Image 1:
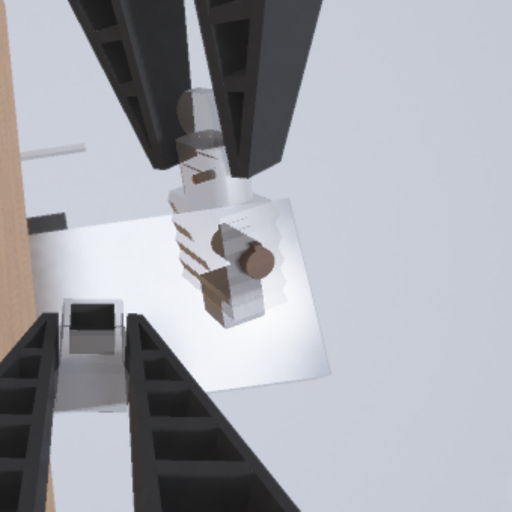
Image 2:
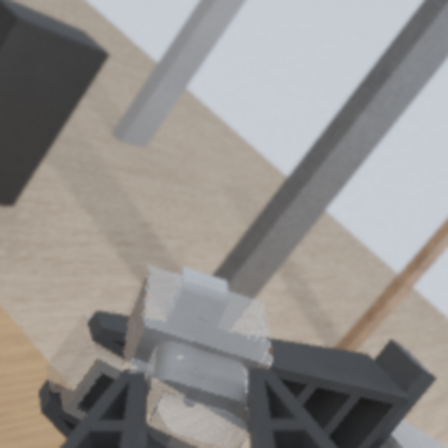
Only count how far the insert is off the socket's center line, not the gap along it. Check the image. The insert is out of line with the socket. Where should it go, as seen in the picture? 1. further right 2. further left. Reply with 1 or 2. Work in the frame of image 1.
2
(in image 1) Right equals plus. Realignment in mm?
-32.5 mm
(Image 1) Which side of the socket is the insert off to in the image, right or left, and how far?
Right, 32.5 mm
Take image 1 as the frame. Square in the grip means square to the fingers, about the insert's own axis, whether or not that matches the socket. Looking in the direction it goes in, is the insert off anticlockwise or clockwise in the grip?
clockwise
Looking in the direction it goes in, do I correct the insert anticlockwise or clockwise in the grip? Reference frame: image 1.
anticlockwise
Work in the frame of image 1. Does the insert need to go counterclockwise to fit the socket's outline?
No
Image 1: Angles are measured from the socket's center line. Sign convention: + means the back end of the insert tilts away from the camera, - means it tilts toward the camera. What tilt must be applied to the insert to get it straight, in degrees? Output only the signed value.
-5
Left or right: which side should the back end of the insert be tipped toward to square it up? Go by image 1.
Right
